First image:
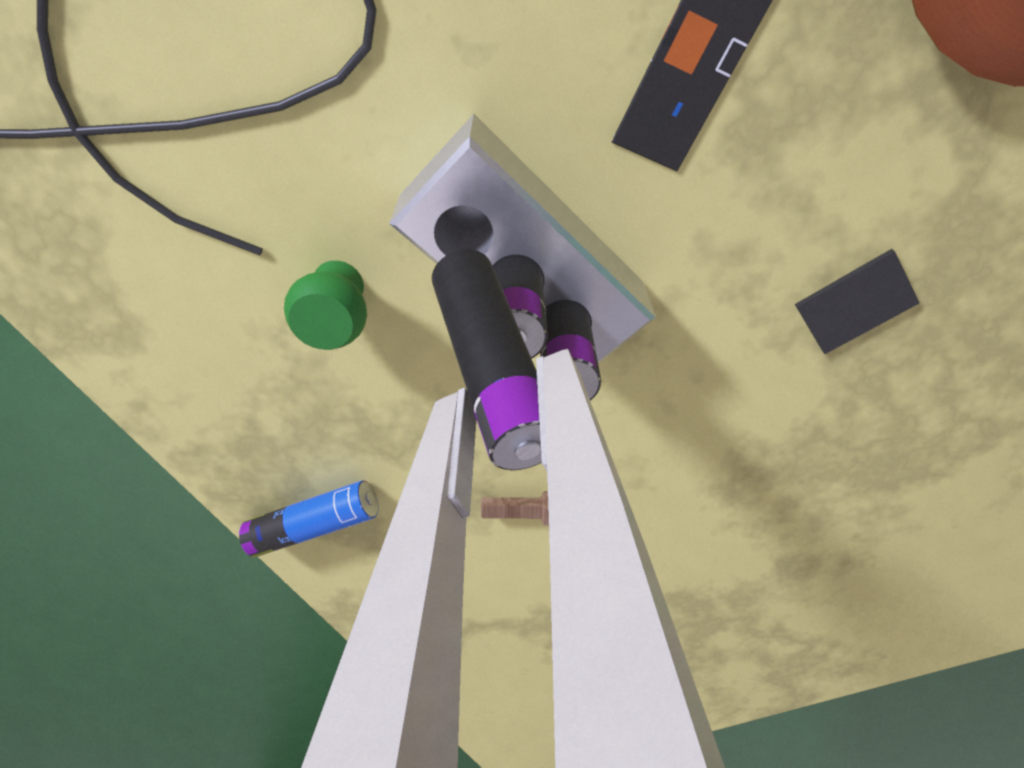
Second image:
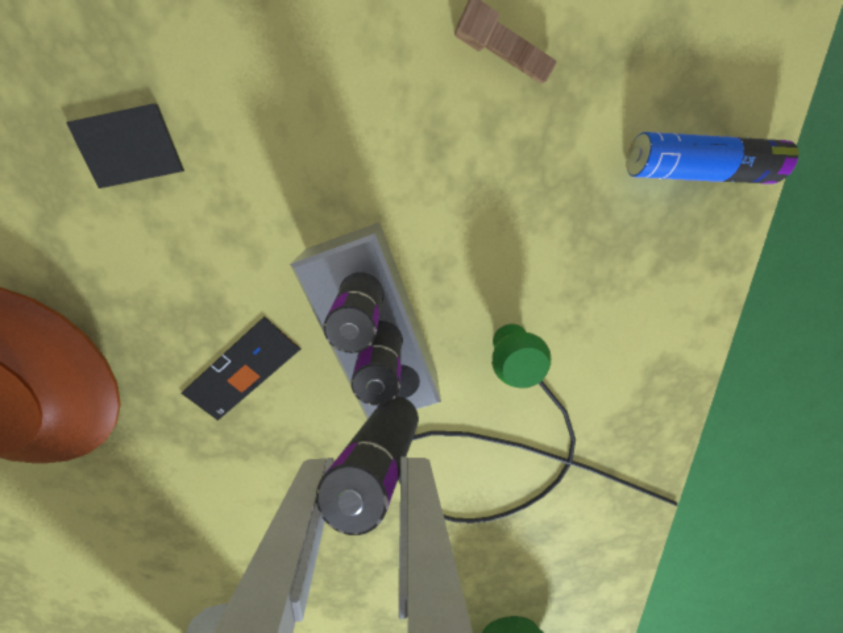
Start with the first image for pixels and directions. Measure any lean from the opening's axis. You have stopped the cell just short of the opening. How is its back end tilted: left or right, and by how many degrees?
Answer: Right, 18°
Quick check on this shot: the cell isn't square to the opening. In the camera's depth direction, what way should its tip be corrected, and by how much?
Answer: Away from the camera, 12°
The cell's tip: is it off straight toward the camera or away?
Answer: Toward, by 12°.
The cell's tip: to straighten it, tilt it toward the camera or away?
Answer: Away, by 12°.
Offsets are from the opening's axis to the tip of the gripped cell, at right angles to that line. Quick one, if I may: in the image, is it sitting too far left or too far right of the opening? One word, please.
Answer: right
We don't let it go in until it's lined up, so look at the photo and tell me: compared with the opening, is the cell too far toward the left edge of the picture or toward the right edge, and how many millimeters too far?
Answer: Toward the right edge, 1.2 mm
